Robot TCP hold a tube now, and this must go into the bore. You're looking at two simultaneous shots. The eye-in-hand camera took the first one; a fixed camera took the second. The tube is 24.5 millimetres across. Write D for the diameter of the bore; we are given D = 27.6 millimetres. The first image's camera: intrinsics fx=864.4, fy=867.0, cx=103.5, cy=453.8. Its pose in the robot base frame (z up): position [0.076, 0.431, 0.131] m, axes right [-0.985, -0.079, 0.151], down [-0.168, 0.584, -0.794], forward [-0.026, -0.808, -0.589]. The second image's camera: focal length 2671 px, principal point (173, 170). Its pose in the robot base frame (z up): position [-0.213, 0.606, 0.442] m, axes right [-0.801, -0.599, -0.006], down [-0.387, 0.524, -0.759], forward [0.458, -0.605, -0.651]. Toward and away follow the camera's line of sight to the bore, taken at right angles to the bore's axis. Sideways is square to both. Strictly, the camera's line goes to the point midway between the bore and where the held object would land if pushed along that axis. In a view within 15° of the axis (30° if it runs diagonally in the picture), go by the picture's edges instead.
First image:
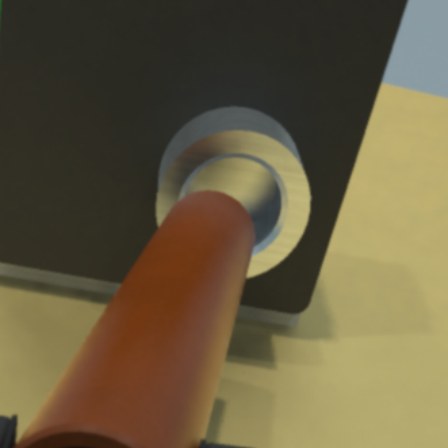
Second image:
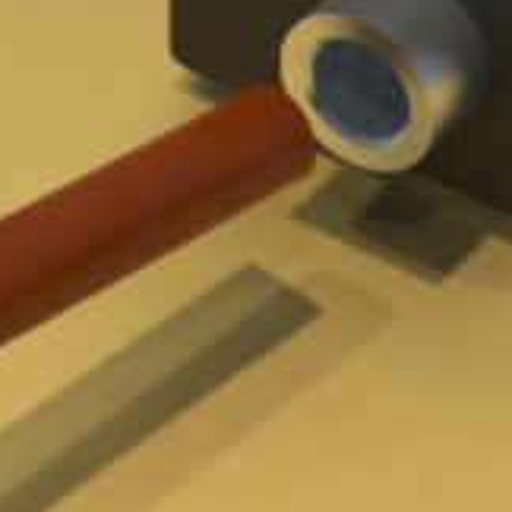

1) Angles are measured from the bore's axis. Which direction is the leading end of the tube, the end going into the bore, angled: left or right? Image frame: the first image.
right
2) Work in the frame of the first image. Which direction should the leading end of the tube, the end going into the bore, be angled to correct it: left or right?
left
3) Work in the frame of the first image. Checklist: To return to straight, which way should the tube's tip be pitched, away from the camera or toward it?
The tip should be pitched 8° toward the camera.
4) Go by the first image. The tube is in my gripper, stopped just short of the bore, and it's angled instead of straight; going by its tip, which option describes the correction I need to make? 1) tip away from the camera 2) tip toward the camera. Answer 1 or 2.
2
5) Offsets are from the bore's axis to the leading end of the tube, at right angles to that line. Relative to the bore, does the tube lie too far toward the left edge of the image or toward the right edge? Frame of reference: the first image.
It lies too far toward the left edge.
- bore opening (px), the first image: (232, 209)
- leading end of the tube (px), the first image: (207, 238)
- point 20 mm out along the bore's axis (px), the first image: (235, 236)
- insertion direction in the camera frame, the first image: [0.08, -0.58, 0.81]
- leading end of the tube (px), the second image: (278, 133)
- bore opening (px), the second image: (355, 93)
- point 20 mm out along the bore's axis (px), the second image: (307, 137)
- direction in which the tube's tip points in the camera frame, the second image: [0.72, -0.38, 0.59]
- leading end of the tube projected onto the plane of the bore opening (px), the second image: (330, 87)
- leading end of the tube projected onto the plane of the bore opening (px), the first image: (206, 209)
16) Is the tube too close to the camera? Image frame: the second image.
No.
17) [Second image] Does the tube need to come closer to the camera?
Yes.
